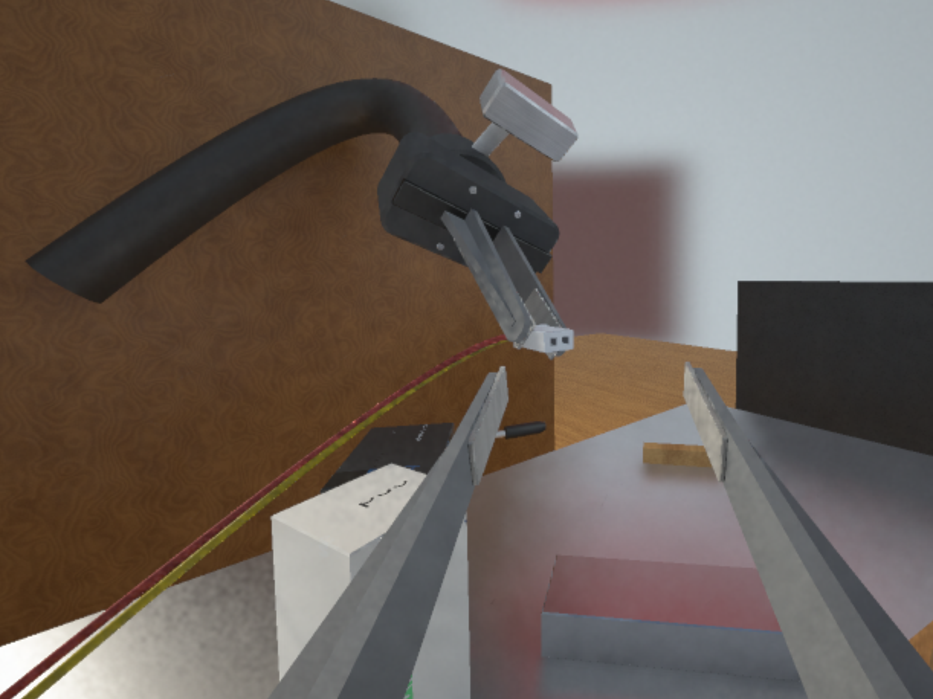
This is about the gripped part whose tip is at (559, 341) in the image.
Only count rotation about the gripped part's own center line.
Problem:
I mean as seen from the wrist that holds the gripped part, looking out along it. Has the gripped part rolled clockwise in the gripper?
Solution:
Yes
